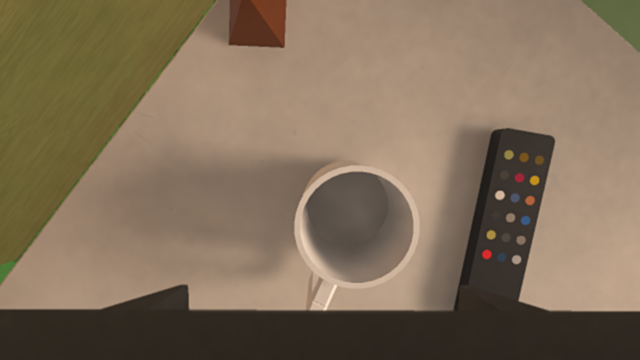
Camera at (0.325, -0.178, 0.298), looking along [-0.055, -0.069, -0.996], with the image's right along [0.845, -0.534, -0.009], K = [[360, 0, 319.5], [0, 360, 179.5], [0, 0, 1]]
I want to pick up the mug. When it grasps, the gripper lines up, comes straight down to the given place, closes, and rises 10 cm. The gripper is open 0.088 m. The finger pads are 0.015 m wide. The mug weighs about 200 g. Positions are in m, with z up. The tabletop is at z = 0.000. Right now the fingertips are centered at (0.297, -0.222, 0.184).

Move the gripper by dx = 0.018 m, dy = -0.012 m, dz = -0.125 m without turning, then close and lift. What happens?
It's held firmly, and lifts cleanly.
